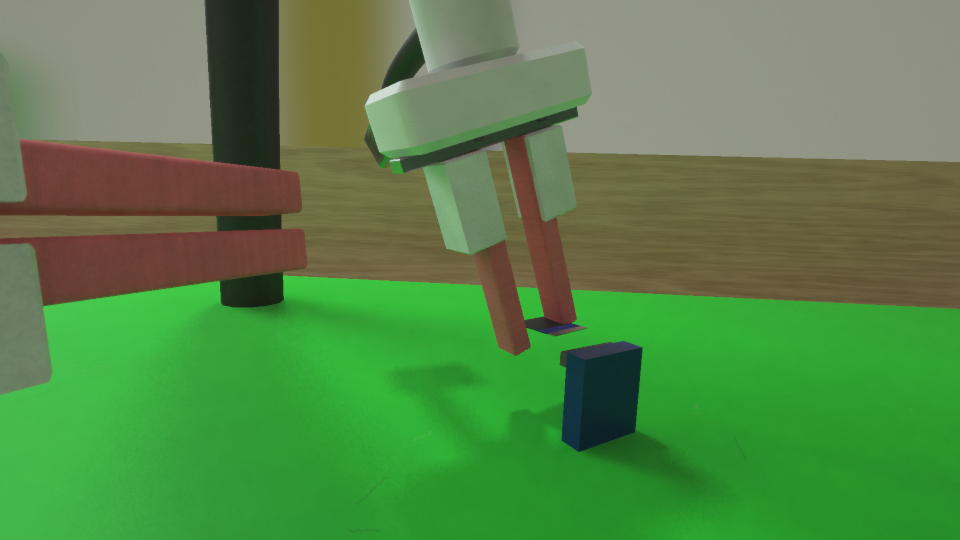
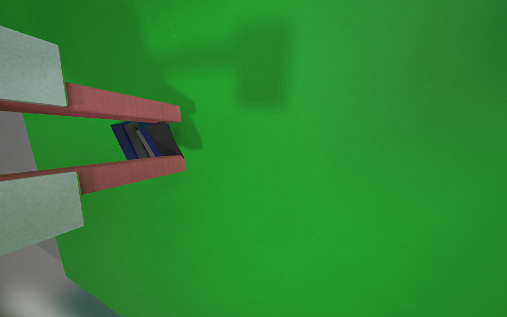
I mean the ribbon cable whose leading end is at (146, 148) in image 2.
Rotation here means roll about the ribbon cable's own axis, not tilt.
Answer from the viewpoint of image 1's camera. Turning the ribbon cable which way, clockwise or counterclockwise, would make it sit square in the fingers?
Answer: counterclockwise
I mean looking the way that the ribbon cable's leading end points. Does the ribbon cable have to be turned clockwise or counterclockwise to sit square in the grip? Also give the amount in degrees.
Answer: 21° clockwise
